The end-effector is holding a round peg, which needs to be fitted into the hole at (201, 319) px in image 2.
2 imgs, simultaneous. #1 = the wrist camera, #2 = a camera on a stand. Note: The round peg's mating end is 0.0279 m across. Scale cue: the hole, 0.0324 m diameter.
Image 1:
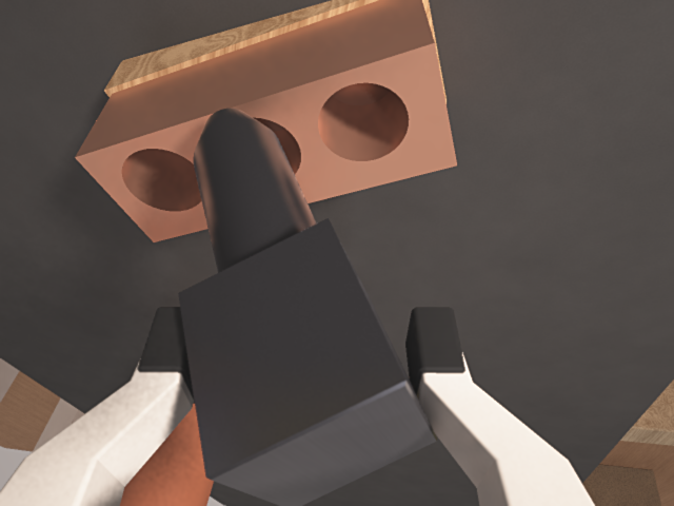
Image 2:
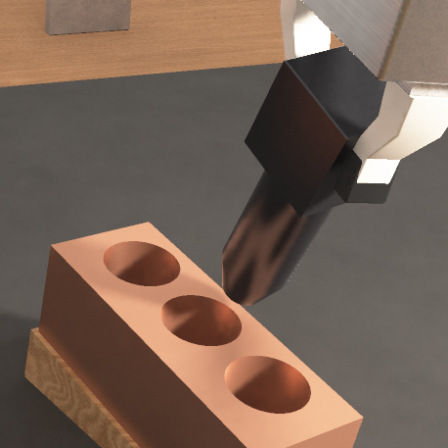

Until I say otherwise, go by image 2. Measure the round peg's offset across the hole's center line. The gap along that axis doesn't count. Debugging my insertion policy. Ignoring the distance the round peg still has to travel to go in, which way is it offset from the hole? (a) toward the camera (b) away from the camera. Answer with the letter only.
b

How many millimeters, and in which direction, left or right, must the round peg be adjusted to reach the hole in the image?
12.6 mm, left

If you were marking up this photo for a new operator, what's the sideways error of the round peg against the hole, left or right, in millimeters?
Right, 12.6 mm

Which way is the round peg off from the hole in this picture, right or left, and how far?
Right, 12.6 mm

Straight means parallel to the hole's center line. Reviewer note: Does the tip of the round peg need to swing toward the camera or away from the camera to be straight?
The tip needs to swing 16° toward the camera.

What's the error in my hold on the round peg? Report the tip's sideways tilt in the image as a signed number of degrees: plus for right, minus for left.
-9°
